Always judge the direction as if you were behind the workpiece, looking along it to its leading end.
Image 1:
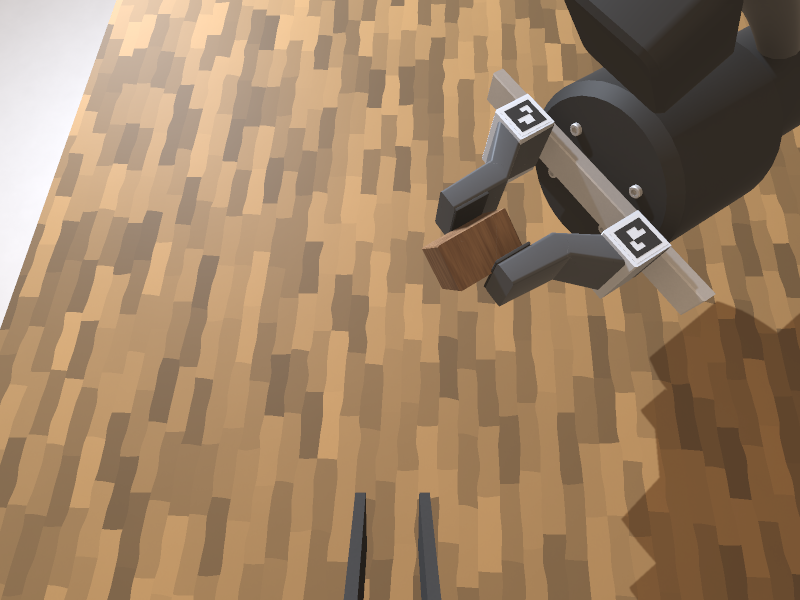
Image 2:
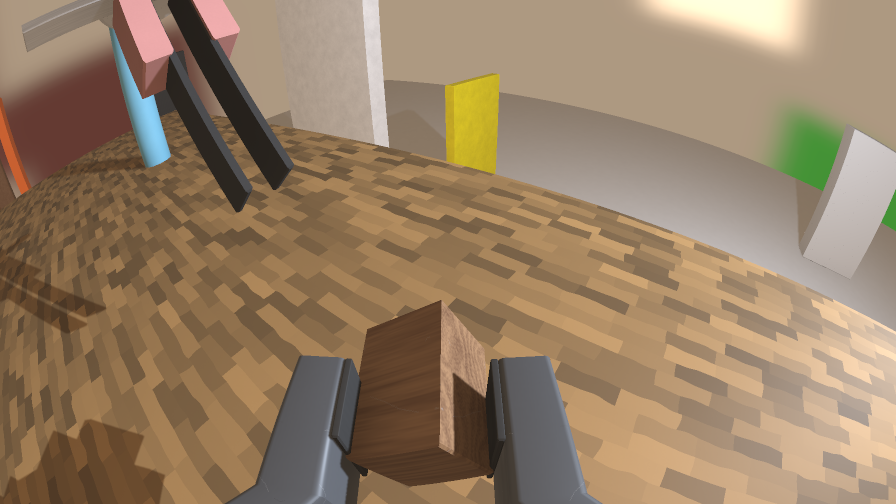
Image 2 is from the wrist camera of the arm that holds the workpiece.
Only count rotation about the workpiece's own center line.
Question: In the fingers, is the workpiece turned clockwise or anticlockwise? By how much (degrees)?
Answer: 29.3 deg anticlockwise
